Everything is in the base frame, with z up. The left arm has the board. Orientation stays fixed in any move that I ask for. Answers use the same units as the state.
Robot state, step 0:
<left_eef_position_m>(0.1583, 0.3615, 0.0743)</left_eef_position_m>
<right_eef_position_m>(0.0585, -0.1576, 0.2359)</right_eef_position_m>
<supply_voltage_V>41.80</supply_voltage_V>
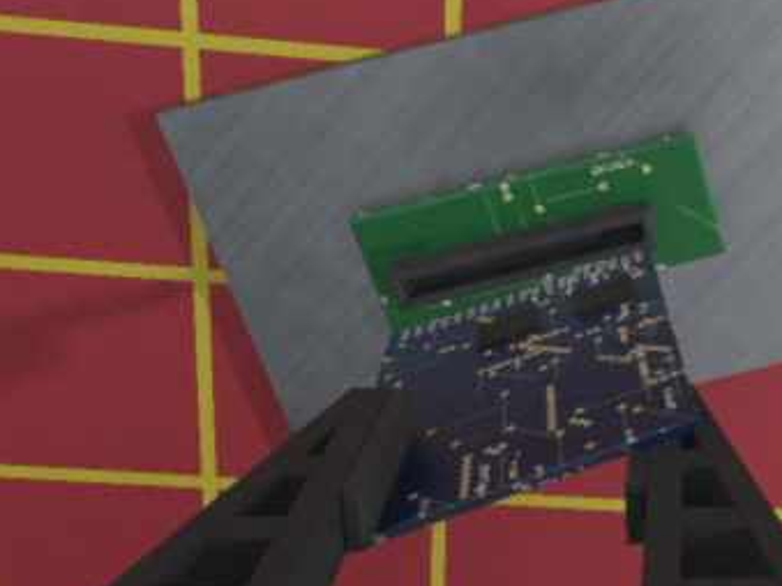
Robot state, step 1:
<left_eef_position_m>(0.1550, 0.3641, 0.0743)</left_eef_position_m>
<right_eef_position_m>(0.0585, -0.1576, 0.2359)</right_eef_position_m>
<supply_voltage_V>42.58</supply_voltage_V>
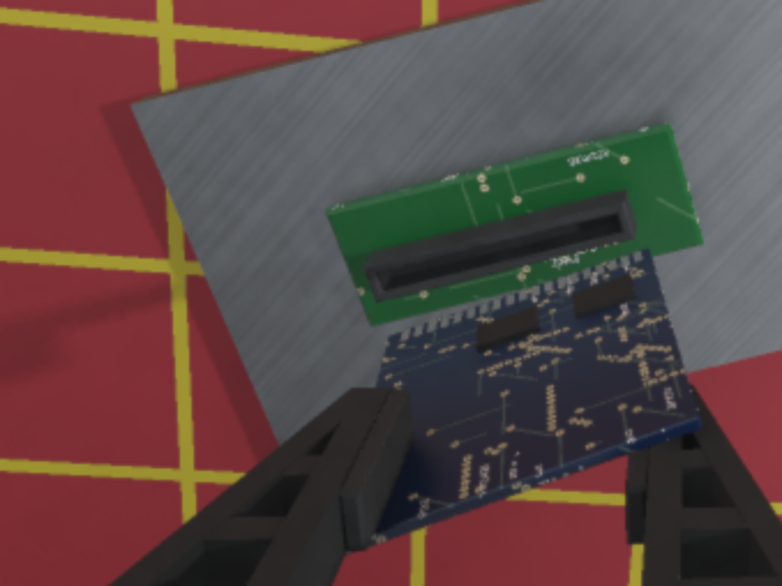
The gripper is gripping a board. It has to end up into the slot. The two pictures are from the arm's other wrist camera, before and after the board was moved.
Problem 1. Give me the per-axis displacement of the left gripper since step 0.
(-0.0033, 0.0026, 0.0000)
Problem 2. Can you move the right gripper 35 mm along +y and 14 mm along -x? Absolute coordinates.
(0.0445, -0.1226, 0.2359)
